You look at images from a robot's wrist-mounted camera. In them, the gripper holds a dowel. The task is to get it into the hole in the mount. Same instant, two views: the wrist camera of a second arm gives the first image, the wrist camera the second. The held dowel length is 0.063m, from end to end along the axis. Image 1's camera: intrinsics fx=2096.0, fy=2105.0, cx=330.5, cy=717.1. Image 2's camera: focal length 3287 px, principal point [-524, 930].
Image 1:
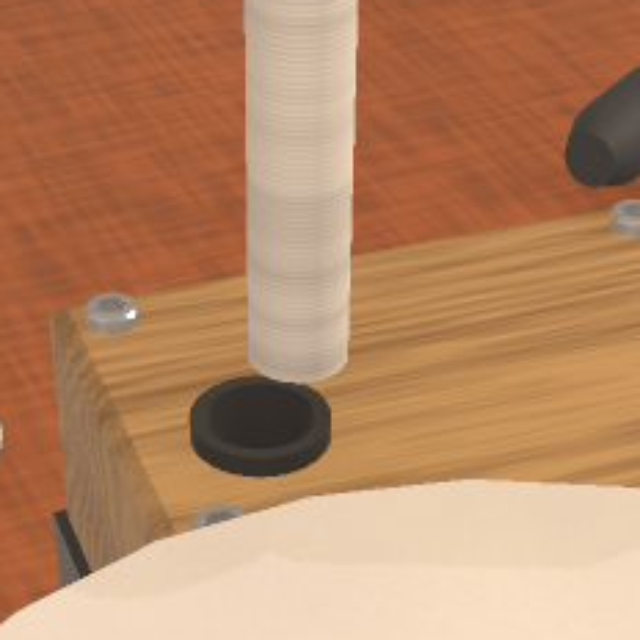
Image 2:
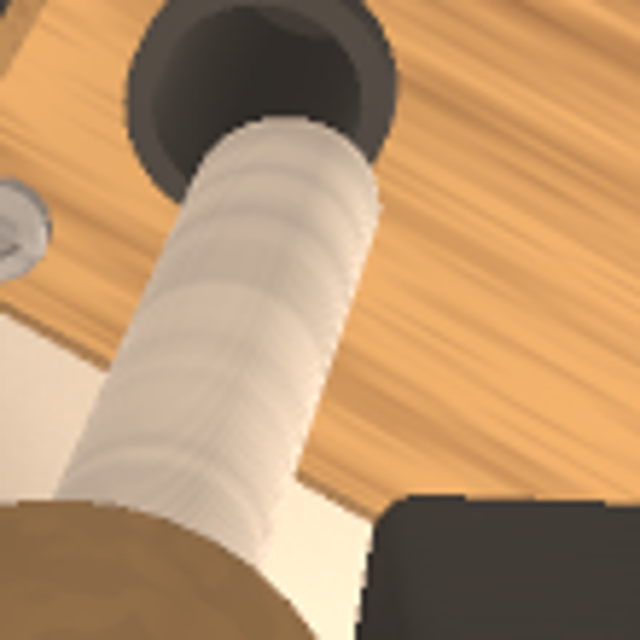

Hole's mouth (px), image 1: [260, 415]
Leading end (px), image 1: [298, 354]
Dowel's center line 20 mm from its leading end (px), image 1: [299, 160]
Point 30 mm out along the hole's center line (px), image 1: [255, 125]
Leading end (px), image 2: [284, 206]
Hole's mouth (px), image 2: [255, 105]
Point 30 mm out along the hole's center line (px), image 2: [147, 355]
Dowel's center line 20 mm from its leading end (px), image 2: [214, 385]
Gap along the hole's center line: 7 mm
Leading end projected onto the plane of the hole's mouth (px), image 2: [304, 154]
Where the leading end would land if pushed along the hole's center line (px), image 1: [298, 414]
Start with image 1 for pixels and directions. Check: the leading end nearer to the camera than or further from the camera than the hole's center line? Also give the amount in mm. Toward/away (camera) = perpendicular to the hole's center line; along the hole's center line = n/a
0 mm
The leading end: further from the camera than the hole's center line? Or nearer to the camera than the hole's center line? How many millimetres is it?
0 mm
